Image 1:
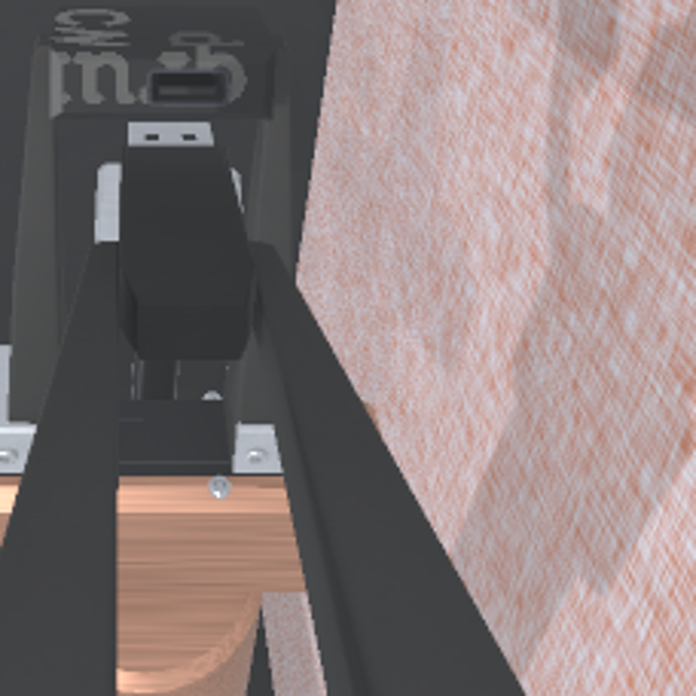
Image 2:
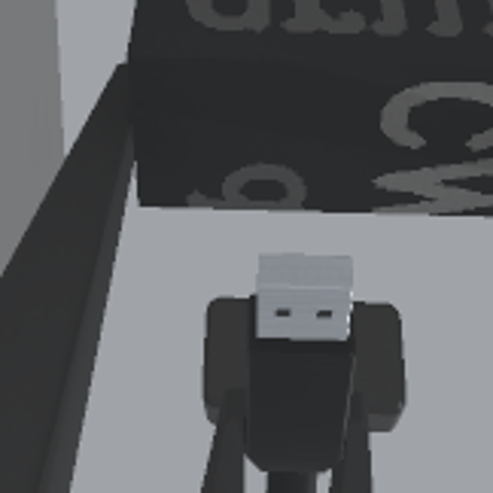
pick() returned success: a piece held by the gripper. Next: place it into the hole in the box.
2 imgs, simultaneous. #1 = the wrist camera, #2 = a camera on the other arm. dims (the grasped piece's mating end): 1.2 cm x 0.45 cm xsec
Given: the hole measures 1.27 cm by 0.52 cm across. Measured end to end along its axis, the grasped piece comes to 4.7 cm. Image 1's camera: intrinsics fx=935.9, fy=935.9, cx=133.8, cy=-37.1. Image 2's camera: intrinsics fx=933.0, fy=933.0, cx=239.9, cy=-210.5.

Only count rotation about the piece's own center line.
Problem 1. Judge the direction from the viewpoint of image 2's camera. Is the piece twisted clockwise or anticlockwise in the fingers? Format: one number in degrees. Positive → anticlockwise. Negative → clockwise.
0
